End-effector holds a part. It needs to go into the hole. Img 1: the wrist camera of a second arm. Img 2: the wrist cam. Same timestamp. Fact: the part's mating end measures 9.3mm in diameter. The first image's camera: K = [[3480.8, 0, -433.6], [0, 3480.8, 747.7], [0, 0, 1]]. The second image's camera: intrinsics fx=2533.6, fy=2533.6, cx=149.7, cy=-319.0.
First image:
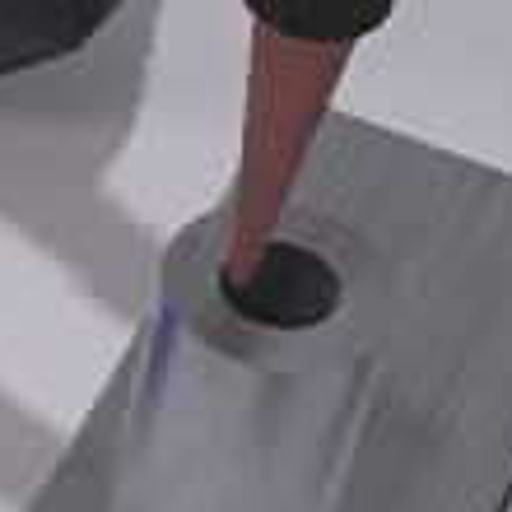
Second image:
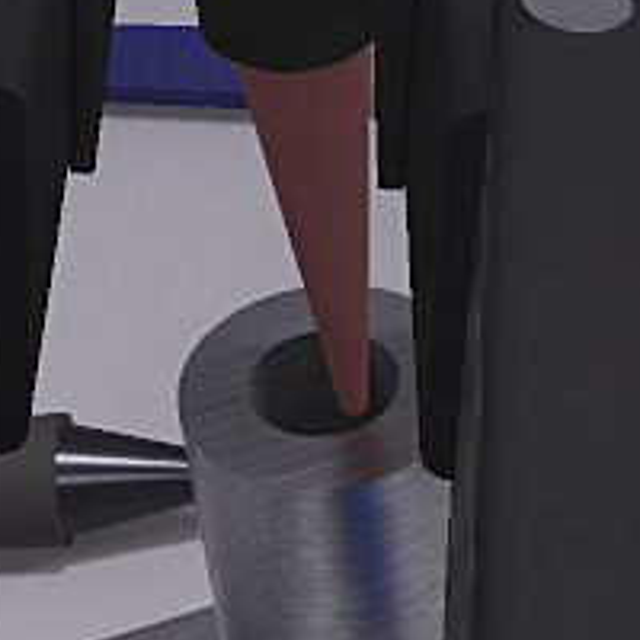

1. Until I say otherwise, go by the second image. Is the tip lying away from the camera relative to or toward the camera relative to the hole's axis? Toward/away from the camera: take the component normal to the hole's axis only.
toward
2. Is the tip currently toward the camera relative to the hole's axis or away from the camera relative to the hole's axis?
toward
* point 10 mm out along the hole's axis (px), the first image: (302, 201)
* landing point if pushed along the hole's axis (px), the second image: (354, 406)
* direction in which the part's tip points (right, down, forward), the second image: [0.15, 0.89, 0.43]
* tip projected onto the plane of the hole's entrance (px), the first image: (239, 279)
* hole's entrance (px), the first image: (279, 285)
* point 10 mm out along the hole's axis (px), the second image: (306, 269)
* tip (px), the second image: (354, 405)
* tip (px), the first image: (240, 278)
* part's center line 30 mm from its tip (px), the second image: (302, 46)
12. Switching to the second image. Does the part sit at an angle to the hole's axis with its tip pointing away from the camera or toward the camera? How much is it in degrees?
0 deg
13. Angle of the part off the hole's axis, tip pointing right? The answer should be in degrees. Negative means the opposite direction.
0
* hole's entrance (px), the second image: (323, 381)
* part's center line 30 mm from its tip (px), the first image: (308, 14)
